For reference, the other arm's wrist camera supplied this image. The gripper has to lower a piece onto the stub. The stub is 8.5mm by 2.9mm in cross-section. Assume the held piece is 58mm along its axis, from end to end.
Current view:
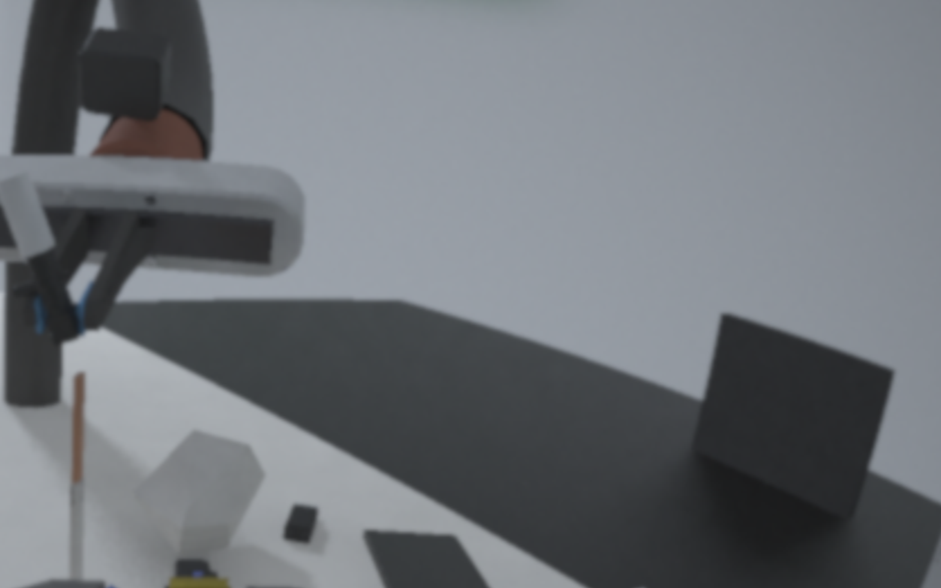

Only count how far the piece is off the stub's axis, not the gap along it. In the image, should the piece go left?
No
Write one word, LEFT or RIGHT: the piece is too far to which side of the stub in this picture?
LEFT
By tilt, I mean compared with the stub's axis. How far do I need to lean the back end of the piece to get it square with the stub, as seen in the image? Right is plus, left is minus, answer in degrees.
22°
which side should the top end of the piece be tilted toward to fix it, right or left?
right
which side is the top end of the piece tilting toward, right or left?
left
